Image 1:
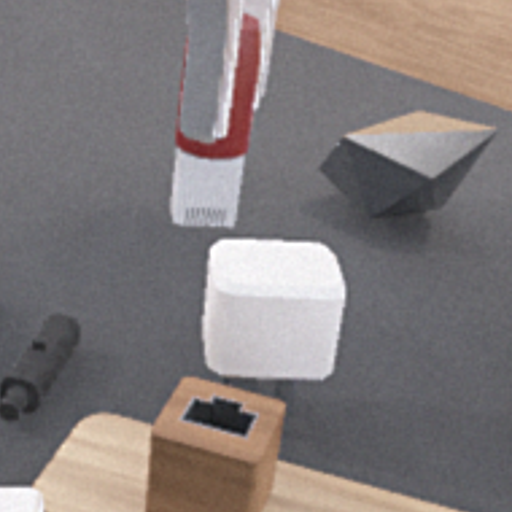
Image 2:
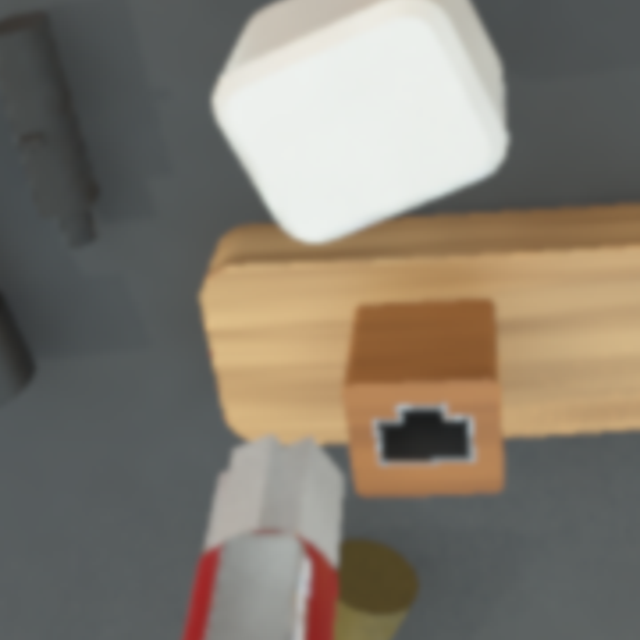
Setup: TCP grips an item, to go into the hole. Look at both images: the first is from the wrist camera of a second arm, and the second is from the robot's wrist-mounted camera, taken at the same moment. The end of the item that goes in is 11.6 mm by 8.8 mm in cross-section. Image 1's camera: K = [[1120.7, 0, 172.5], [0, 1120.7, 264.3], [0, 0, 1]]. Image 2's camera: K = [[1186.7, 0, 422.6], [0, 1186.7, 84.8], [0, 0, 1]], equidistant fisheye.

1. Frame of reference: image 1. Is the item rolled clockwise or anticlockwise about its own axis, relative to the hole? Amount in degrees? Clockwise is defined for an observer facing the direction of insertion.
anticlockwise, 25 degrees

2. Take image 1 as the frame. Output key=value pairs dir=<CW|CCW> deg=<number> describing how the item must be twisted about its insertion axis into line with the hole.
dir=CW deg=25

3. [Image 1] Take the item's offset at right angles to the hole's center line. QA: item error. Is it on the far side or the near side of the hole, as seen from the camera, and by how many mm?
Far side, 23 mm

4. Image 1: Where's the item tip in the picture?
(202, 218)

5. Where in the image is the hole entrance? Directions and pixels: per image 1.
(219, 417)

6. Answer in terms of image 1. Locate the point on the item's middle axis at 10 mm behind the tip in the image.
(208, 171)

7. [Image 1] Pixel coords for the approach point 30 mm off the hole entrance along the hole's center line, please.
(235, 278)

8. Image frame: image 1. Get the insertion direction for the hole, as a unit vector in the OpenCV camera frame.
[-0.07, 0.87, 0.49]

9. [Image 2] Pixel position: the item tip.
(282, 474)

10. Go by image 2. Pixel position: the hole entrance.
(424, 440)

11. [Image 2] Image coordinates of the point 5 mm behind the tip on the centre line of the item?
(277, 505)

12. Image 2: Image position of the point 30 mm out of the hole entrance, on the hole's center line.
(416, 602)

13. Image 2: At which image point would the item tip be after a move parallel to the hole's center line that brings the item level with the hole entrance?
(312, 322)

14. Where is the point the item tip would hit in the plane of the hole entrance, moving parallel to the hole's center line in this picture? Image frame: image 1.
(190, 346)
